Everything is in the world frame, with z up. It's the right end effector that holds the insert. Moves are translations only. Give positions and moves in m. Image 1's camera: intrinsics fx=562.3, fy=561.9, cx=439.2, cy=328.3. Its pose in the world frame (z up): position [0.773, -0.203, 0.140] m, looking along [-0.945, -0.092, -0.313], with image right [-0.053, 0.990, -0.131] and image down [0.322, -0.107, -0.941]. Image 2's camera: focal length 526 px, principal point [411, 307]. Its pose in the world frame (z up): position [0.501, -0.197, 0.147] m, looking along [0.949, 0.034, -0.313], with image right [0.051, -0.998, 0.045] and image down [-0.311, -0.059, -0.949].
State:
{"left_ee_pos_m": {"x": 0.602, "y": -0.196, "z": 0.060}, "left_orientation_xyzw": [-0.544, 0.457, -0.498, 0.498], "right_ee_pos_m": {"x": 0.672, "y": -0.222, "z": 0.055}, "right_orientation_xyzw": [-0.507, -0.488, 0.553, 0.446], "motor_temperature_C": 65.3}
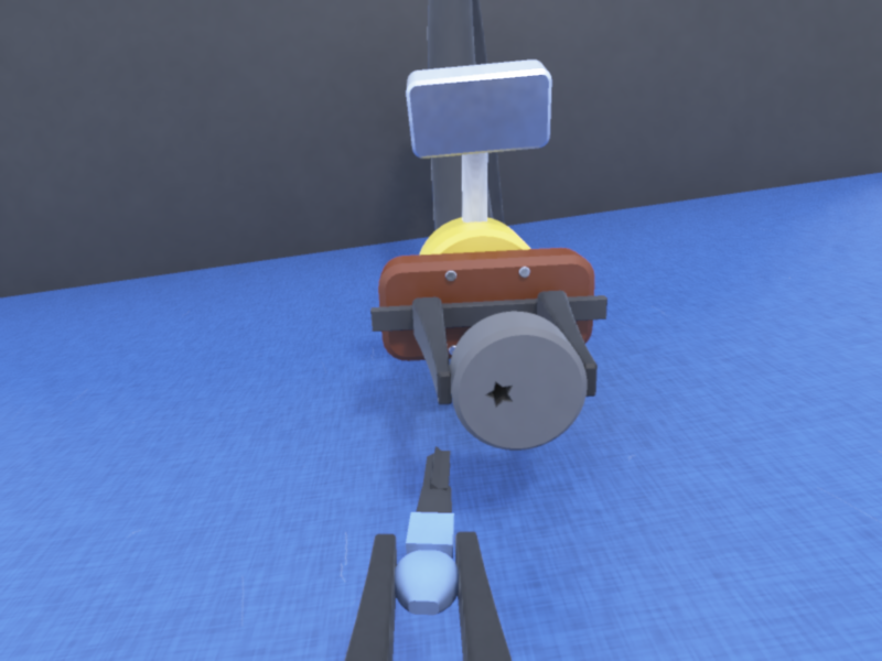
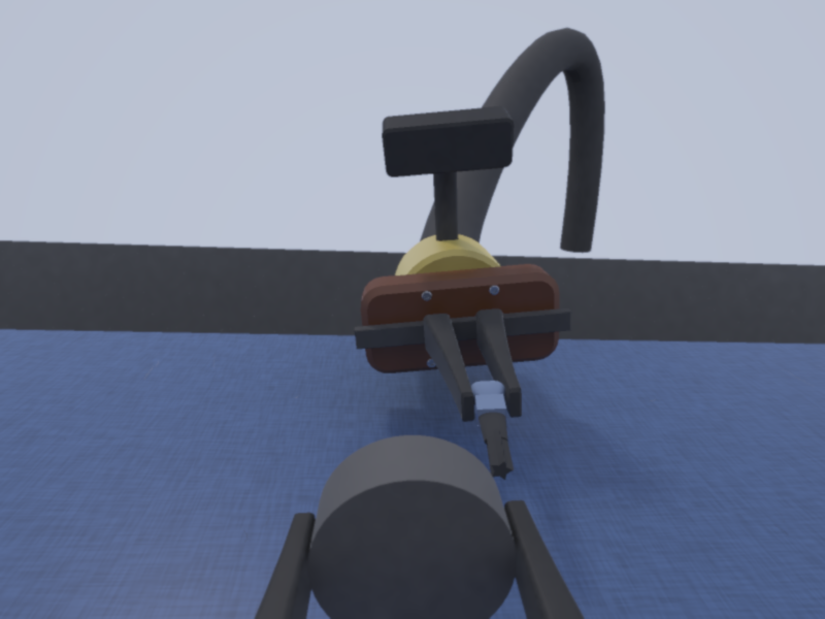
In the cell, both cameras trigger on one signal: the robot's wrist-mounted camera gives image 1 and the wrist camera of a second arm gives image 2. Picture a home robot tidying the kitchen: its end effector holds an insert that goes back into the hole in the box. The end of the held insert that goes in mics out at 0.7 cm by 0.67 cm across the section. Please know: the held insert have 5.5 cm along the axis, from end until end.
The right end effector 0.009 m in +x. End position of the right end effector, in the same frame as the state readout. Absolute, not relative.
{"x": 0.681, "y": -0.222, "z": 0.055}
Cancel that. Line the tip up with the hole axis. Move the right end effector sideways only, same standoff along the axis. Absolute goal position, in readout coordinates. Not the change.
{"x": 0.670, "y": -0.201, "z": 0.060}
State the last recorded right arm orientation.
[-0.507, -0.488, 0.553, 0.446]
